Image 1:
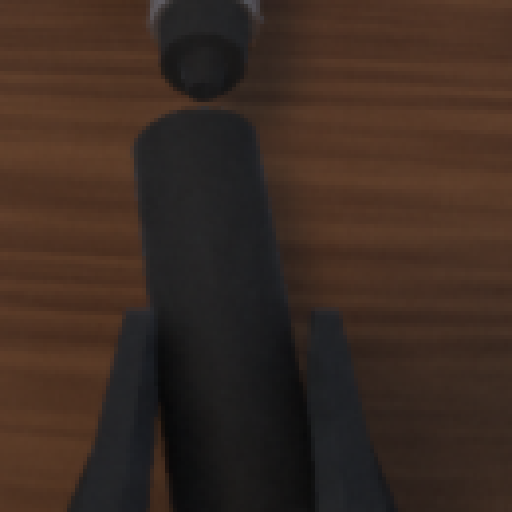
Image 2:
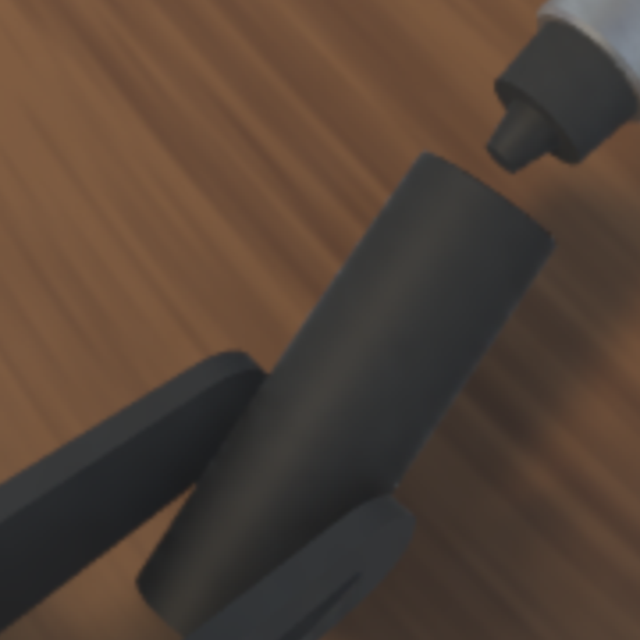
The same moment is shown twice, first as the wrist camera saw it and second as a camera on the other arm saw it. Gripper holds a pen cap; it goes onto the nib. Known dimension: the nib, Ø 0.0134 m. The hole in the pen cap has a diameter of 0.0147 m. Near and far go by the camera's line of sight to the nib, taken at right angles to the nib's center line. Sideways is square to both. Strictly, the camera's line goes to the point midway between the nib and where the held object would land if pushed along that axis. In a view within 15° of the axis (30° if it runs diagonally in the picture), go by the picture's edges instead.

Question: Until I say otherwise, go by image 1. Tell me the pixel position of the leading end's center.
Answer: (195,145)

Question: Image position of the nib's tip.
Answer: (202,92)

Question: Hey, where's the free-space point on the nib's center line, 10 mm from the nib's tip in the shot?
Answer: (201,145)

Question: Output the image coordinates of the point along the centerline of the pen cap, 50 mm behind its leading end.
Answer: (244,489)

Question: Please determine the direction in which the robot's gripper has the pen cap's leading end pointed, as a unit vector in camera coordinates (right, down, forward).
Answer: [-0.13, -0.81, 0.56]

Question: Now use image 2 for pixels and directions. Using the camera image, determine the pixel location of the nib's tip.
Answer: (499,160)

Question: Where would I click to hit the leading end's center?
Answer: (489,198)

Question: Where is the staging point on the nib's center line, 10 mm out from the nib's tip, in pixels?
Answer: (430,230)

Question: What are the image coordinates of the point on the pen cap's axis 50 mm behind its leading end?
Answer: (232,582)

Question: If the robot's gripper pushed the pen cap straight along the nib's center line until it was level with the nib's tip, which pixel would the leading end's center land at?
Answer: (501,185)

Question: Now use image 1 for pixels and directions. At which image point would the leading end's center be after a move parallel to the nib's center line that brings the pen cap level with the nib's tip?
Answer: (195,135)

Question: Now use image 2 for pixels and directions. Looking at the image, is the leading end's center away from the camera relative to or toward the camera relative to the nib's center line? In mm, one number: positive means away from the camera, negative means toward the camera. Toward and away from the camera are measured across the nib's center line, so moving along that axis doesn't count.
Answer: 8.1

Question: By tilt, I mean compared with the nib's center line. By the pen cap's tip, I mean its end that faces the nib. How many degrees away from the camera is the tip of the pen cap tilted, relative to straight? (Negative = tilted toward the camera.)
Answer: -4°

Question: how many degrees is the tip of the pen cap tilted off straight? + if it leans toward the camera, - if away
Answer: +4°

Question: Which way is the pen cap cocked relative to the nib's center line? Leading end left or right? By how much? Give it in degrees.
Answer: left, 10 degrees

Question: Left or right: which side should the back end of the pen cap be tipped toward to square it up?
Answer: Left

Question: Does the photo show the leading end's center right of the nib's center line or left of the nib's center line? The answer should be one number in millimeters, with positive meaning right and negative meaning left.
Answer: 2.0

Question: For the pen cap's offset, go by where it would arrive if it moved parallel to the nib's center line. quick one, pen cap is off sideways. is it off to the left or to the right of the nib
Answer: to the right

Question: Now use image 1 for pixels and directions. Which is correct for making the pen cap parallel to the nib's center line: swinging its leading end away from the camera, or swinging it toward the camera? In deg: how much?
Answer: away, 7 degrees
